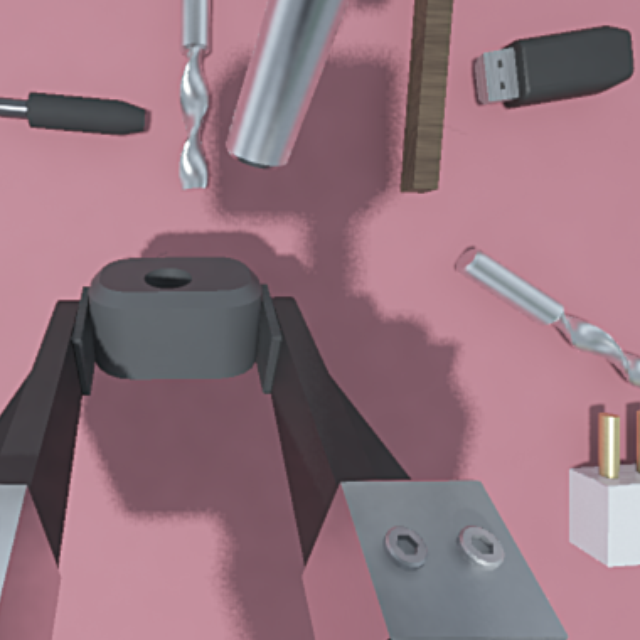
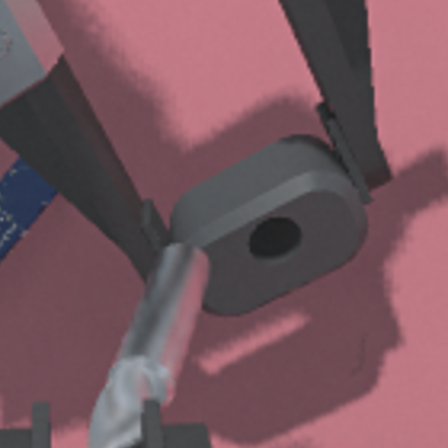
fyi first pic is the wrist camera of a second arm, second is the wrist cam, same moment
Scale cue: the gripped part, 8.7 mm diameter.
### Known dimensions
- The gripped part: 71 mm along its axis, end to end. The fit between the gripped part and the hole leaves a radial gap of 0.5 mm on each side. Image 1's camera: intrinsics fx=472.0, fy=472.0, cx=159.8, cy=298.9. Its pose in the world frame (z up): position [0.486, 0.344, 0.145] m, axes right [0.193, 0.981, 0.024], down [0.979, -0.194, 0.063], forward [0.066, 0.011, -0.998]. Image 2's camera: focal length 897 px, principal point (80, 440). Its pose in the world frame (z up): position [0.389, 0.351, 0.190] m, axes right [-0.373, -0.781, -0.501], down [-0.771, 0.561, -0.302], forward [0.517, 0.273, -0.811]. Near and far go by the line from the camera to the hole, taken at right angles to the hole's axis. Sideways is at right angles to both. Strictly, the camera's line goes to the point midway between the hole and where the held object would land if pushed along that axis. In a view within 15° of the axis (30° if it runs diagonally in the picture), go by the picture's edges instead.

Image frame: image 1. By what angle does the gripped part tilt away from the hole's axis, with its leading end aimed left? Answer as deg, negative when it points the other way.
14
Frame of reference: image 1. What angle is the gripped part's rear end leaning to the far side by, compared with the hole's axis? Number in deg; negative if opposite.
-8
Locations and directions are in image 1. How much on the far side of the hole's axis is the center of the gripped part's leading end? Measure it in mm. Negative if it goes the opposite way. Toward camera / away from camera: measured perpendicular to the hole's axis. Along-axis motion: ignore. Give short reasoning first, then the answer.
Image 1: leading end at (254, 158), hole at (168, 278)
Image 2: leading end at (183, 267), hole at (275, 241)
Let g be the gap along the axis, d the offset away from image 1's camera, and s the offset to the right in image 1
s ≈ 13.5 mm
In image 1 it looks 16.2 mm out along the axis: 0.91 g + 0.42 d - 0.03 s = 16.2
In image 2 it looks -1.7 mm out along the axis: 0.52 g + 0.86 d + 0.02 s = -1.7
Solving: g = 26.8 mm, d = -18.5 mm
Final answer: -18.5
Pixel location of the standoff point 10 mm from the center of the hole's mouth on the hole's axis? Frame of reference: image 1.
(167, 230)
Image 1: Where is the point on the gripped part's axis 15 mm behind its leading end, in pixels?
(295, 37)
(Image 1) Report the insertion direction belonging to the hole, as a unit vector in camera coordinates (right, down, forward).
[0.02, 0.89, 0.46]
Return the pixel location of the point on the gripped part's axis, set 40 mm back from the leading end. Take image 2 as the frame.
(125, 429)
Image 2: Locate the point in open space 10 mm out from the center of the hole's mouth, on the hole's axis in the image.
(285, 269)
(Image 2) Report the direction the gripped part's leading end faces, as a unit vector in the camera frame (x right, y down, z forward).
[0.26, -0.63, 0.74]
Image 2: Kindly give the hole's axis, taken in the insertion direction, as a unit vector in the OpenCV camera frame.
[-0.02, -0.66, 0.76]
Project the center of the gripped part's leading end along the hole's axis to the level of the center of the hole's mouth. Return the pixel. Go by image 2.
(167, 188)
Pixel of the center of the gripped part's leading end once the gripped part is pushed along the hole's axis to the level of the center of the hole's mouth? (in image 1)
(242, 327)
